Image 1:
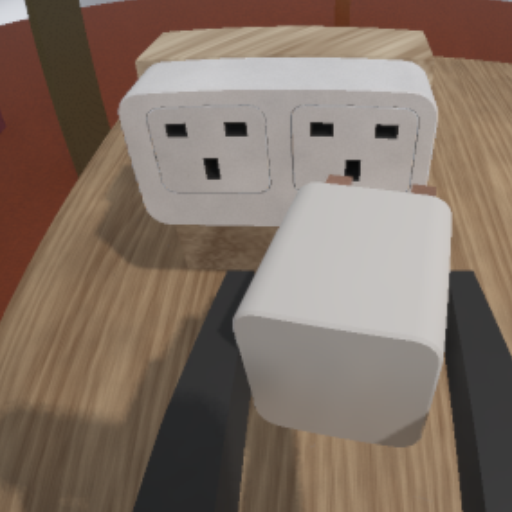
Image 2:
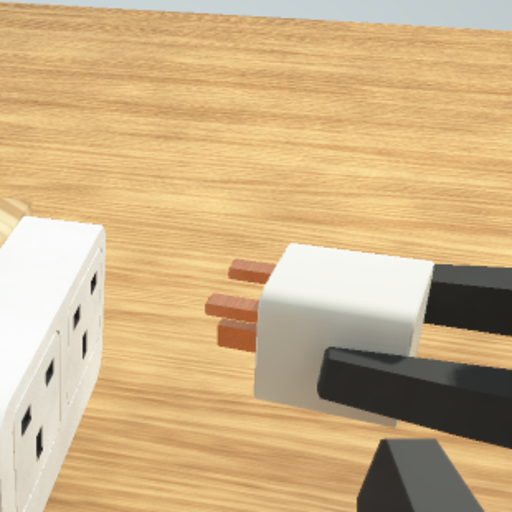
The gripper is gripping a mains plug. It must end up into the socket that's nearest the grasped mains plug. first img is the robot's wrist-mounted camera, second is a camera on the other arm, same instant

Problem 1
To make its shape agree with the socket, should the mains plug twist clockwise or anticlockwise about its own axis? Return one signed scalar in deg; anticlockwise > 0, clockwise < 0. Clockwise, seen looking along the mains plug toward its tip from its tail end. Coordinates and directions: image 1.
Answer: -2

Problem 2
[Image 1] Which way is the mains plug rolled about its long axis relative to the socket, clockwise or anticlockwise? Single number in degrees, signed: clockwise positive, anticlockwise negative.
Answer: -2

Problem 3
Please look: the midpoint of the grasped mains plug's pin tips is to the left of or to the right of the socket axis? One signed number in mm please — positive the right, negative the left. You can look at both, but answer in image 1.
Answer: 7.6

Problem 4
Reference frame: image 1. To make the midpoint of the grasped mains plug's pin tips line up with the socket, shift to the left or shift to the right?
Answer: left

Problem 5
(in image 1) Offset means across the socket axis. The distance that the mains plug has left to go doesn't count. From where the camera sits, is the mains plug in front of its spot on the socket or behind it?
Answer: in front

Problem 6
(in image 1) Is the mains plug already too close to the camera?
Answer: Yes

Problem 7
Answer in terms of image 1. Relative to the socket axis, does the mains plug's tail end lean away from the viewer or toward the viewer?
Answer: toward
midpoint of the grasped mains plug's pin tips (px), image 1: (380,214)
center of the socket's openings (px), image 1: (353,153)
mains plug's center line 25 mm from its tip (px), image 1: (364,276)
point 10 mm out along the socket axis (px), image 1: (353,169)
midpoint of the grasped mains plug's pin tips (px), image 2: (219,311)
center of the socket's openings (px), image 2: (85,325)
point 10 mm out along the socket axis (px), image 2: (115,329)
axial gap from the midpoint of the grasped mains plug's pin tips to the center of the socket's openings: 41.4 mm
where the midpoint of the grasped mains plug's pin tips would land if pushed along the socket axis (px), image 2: (90,294)
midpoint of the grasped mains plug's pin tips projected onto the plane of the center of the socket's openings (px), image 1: (374,136)

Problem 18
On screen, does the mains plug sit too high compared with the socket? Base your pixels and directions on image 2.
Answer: Yes

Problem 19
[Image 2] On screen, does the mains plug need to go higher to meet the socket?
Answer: No
